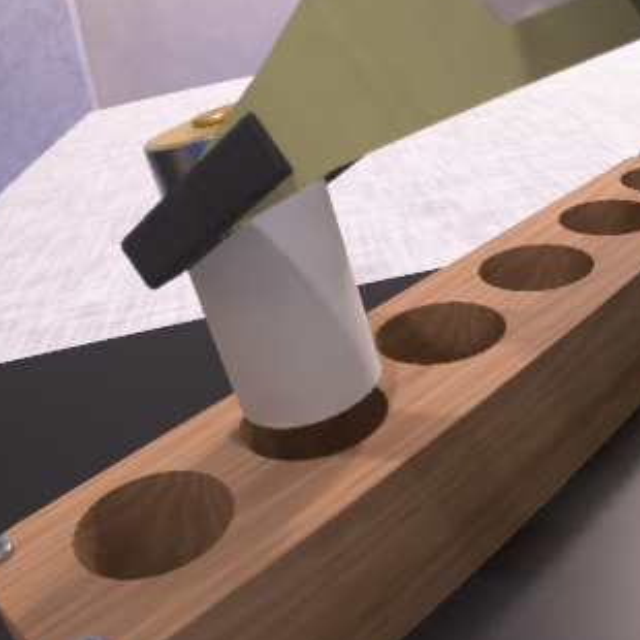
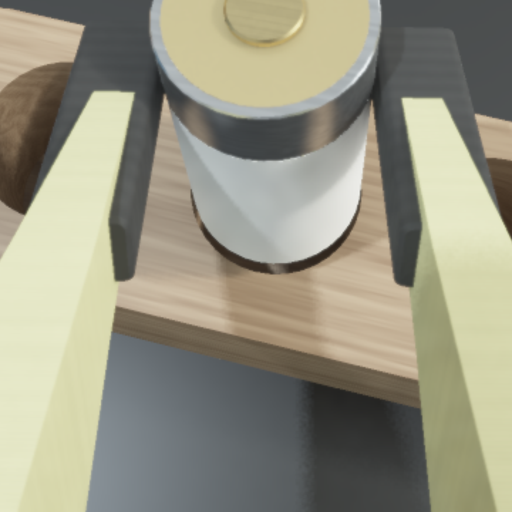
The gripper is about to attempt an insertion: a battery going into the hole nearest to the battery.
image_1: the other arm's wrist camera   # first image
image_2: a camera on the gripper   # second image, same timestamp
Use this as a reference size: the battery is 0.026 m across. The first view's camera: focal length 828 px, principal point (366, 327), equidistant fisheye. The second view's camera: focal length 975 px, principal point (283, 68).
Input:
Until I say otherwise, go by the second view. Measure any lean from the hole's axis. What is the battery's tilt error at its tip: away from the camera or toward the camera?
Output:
The tip is off by 5° toward the camera.
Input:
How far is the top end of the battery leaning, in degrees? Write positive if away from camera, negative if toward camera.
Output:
+5°
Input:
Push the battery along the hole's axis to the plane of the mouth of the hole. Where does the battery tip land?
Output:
(276, 194)
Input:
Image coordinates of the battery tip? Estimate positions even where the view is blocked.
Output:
(276, 183)
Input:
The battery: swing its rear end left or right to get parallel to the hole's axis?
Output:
Right
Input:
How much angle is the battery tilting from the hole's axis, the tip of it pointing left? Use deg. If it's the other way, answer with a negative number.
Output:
-3
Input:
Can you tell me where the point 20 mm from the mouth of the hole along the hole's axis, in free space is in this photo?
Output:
(278, 148)
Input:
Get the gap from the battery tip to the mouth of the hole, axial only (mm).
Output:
6.2
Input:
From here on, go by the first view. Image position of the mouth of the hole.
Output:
(313, 415)
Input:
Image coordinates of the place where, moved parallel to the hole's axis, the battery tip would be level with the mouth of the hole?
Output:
(317, 416)
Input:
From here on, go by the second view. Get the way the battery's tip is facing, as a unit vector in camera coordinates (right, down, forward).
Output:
[0.02, 0.48, 0.88]
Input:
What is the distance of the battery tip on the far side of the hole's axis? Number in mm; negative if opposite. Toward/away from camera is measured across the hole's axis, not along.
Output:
-1.0
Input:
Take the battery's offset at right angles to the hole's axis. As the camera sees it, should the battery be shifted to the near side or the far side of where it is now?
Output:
the far side
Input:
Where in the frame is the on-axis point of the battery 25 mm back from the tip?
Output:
(271, 112)
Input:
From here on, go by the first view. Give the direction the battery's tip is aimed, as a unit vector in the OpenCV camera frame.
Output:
[0.26, 0.87, 0.42]
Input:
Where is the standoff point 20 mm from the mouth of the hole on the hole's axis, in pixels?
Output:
(290, 318)
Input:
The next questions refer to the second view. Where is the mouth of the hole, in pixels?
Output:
(276, 188)
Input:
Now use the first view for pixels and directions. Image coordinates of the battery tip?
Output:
(311, 387)
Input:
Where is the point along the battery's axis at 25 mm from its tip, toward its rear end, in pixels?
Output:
(267, 260)
